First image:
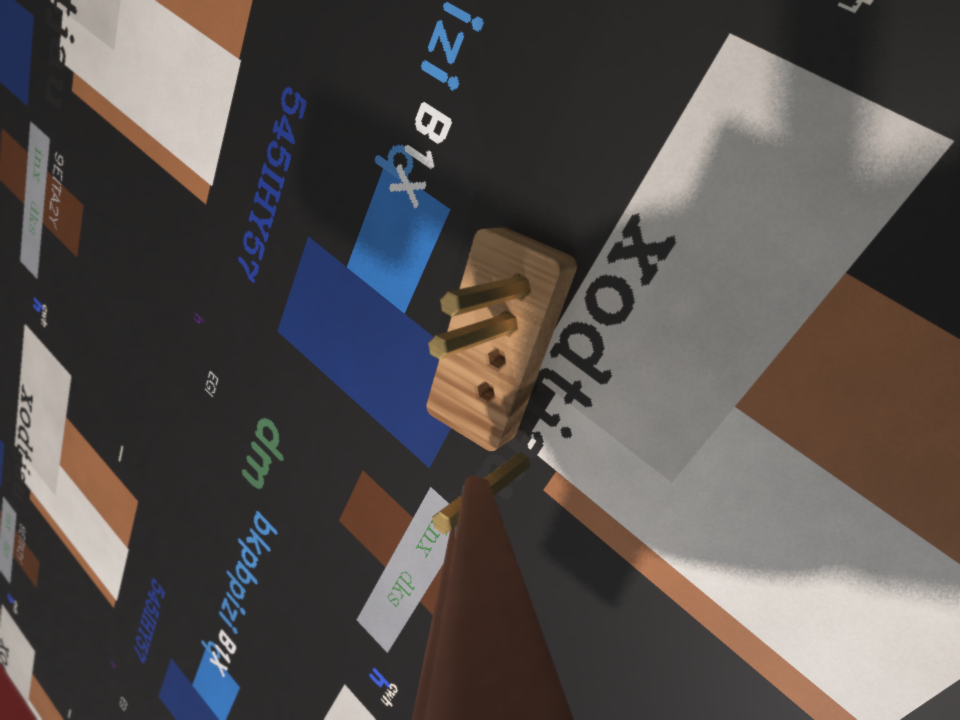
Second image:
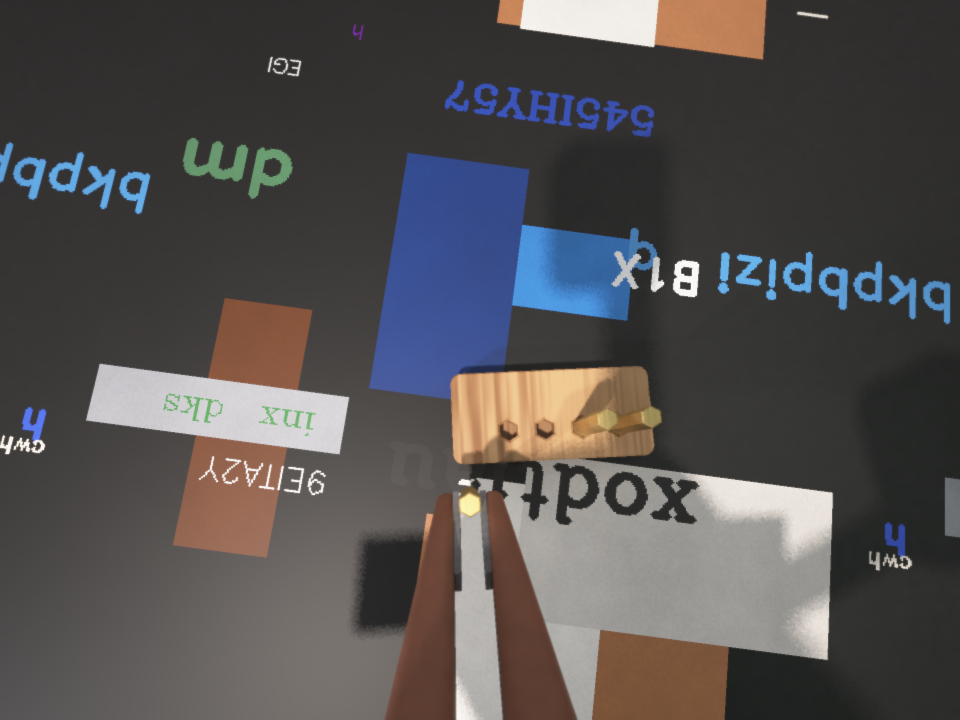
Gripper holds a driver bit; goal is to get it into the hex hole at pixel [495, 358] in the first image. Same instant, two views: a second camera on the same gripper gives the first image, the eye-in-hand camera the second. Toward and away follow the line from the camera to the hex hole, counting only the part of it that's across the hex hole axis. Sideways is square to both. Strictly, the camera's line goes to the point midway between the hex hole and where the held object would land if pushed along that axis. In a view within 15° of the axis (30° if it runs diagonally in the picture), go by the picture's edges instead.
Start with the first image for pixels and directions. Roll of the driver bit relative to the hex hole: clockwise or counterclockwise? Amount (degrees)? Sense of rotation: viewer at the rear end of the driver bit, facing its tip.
0°

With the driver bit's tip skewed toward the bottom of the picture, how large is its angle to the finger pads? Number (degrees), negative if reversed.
0
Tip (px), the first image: x=522, y=461
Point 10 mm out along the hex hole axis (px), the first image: x=475, y=367
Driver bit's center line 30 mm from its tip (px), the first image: x=460, y=508
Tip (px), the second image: x=469, y=495
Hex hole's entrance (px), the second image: x=545, y=428
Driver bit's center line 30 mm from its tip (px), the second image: x=469, y=502
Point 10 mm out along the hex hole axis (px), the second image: x=550, y=426
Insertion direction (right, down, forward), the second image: [-0.03, 0.17, 0.99]
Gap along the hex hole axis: 1.3 mm
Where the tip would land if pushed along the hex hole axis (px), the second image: x=469, y=495
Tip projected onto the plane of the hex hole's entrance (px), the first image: x=524, y=459

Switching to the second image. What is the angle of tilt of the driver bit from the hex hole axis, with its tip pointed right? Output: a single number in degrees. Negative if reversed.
+1

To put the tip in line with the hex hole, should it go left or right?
Right

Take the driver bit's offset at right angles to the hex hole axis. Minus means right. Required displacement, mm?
-21.6 mm

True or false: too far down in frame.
True
